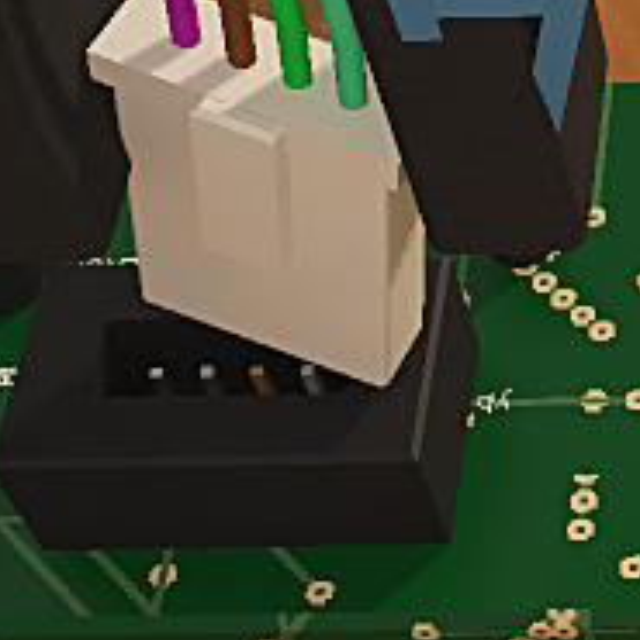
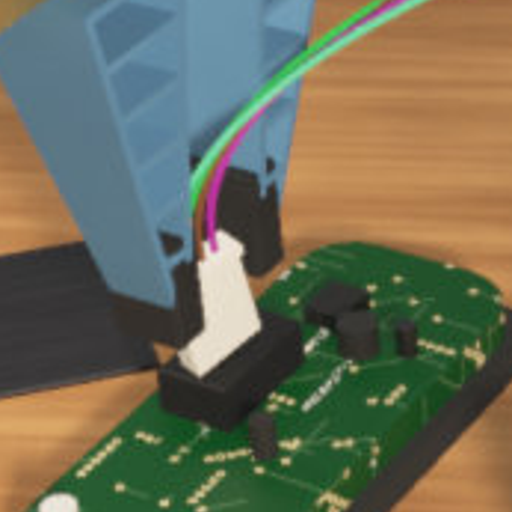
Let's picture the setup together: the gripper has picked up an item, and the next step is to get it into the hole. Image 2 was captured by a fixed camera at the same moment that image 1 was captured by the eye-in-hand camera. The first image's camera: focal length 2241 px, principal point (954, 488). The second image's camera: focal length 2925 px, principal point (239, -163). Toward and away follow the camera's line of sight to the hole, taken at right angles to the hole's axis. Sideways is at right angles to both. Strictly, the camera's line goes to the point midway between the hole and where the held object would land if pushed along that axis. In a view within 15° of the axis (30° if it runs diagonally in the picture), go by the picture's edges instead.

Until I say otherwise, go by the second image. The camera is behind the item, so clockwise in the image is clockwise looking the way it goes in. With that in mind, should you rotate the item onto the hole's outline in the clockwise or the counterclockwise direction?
Rotate it in the counterclockwise direction.
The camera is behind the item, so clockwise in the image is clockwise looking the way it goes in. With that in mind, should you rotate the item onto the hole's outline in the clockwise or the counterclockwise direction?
Rotate it in the counterclockwise direction.
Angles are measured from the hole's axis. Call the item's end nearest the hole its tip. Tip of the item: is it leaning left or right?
Right.
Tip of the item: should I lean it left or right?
Left.
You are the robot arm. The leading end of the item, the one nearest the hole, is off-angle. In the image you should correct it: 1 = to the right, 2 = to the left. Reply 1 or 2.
2
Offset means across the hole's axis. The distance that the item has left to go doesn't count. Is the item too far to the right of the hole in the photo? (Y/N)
N
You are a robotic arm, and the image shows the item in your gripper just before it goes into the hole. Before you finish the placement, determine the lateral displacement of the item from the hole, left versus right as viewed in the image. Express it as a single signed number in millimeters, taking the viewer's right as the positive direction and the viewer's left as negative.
-1.4 mm
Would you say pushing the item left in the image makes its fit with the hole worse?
Yes
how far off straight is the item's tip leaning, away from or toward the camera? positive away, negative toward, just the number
+11°
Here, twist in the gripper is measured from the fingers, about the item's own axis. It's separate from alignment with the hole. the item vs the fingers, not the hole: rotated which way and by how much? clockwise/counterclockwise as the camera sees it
clockwise, 17°
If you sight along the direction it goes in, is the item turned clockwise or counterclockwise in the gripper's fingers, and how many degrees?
Clockwise, 17 degrees
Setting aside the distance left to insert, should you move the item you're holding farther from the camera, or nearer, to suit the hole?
Farther
